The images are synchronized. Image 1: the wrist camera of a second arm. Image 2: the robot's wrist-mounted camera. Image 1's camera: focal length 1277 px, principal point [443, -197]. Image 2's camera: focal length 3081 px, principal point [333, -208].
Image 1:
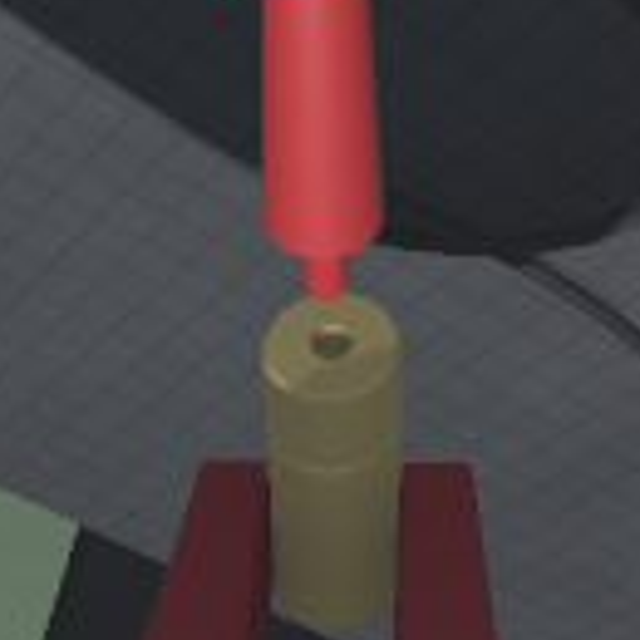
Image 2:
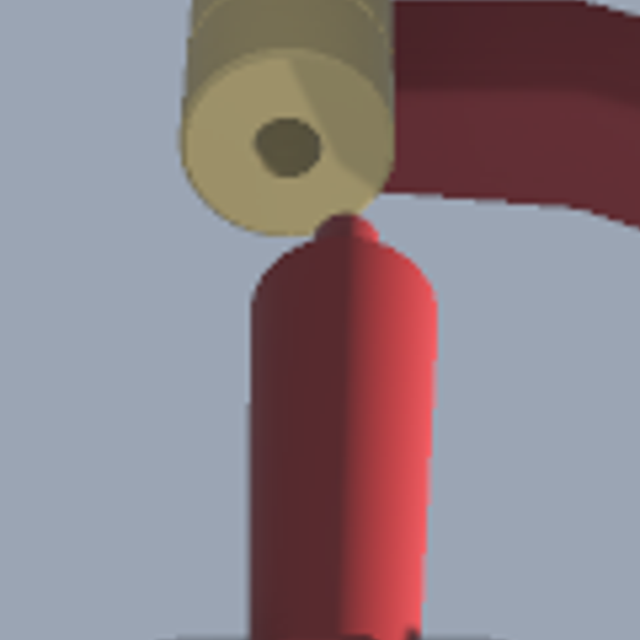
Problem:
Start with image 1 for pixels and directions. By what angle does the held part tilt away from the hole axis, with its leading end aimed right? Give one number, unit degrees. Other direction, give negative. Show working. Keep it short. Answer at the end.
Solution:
Leading end at [327, 287]
20 mm back along its center line: [320, 88]
If it were straight, that would be at [322, 91]
The difference has a component of 1.9 px left
At about 12.89 px/mm, that's 1.9 / 12.89 = 0.1 mm
Its tail end leans asin(0.1 / 20) = 0° that way
Answer: 0
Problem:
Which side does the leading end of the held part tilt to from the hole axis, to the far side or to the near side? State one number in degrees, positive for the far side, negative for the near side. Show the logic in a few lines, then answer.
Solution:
If it were straight, the held part would be seen about 46° from end-on
It's seen about 47° from end-on
Its tail end leans 47 - 46 = 1° to the far side, so its leading end points to the near side
Answer: -1
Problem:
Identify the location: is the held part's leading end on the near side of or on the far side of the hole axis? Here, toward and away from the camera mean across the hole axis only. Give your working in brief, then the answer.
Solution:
Image 1: leading end at [327, 287], hole at [331, 341]
Image 2: leading end at [346, 236], hole at [287, 147]
Let g be the gap along the axis, d the offset away from image 1's camera, and s the offset to the right in image 1
s ≈ -0.2 mm
In image 1 it looks 4.2 mm out along the axis: 0.69 g + 0.73 d = 4.2
In image 2 it looks 3.3 mm across the axis (right is positive): -0.99 d - 0.16 s = 3.3
Solving: g = 9.6 mm, d = -3.3 mm
Answer: Near side
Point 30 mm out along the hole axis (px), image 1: [323, 62]
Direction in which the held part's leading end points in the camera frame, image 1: [-0.01, 0.92, 0.38]
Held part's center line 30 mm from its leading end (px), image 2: [335, 603]
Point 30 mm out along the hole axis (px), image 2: [278, 470]
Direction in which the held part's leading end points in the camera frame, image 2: [0.02, -0.42, 0.91]
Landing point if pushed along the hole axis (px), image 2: [345, 144]
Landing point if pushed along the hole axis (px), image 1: [330, 371]
